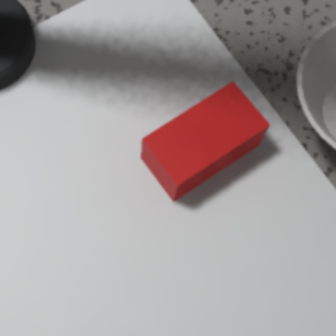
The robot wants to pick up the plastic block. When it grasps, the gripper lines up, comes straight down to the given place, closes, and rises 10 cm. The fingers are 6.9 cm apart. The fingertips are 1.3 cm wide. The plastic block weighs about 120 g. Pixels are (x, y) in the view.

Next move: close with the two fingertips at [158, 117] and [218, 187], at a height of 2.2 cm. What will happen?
It's held firmly, and lifts cleanly.
